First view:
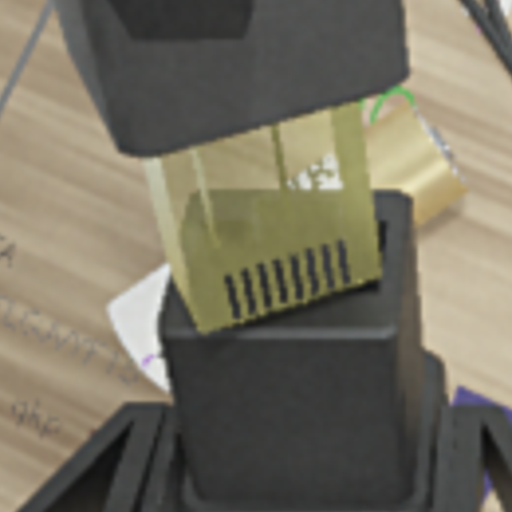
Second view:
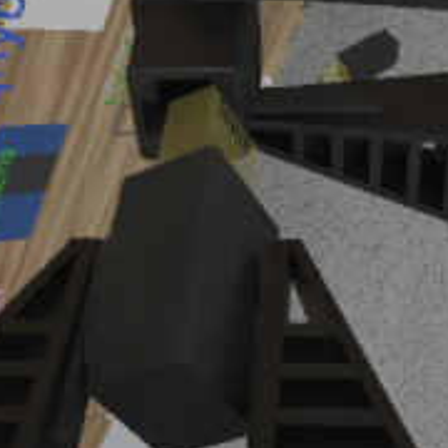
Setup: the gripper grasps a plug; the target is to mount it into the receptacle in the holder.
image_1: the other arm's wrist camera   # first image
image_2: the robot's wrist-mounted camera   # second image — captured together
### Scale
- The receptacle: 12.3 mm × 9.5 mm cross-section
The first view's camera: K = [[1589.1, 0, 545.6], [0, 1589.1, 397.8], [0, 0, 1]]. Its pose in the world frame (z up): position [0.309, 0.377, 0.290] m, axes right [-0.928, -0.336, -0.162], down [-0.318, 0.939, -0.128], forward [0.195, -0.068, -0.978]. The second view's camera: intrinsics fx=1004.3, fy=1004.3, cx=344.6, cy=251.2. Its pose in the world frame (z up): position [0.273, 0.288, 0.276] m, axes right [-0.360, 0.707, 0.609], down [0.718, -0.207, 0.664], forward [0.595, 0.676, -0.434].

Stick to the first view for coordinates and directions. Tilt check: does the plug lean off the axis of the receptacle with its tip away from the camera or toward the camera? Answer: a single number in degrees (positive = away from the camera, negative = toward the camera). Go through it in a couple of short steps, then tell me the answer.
If it were straight, the plug would be seen about 49° from end-on
It's seen about 51° from end-on
Its rear end leans 51 - 49 = 2° away from the camera, so its tip points toward the camera
Final answer: -2

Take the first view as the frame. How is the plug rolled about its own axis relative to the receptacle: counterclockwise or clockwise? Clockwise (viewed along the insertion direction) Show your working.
Across its tip, its midline runs from (185, 304) to (363, 249)
Matched to the receptacle, that would run from (183, 277) to (369, 275)
So it's rolled about 26° counterclockwise
Final answer: Counterclockwise

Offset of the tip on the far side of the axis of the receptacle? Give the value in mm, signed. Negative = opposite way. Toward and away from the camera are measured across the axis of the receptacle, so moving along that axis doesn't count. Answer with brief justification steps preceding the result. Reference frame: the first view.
The first view: tip at (276, 276), receptacle at (288, 255)
The second view: tip at (214, 124), receptacle at (187, 117)
Let g be the gap along the axis, d the offset away from the first view's camera, and s the offset to the right in the first view
s ≈ -1.0 mm
In the first view it looks -1.2 mm out along the axis: 0.77 g + 0.64 d = -1.2
In the second view it looks 3.6 mm across the axis (right is positive): -0.91 d - 0.43 s = 3.6
Solving: g = 1.3 mm, d = -3.5 mm
Final answer: -3.5

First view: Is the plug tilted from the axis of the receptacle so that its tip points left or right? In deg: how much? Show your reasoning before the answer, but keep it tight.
Tip at (276, 276)
10 mm back along its center line: (251, 143)
If it were straight, that would be at (254, 145)
The difference has a component of 2.8 px left
At about 17.54 px/mm, that's 2.8 / 17.54 = 0.2 mm
Its rear end leans asin(0.2 / 10) = 1° that way, so its tip points right
Final answer: Right, 1°

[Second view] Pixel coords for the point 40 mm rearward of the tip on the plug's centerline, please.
(178, 371)

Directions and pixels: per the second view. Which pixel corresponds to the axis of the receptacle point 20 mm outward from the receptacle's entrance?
(173, 221)

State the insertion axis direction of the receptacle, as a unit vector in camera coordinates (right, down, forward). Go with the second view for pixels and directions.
[-0.02, -0.71, 0.70]

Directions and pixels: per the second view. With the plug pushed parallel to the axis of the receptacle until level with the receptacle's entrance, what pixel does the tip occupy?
(215, 118)

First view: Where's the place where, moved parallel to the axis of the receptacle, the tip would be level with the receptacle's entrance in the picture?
(278, 293)
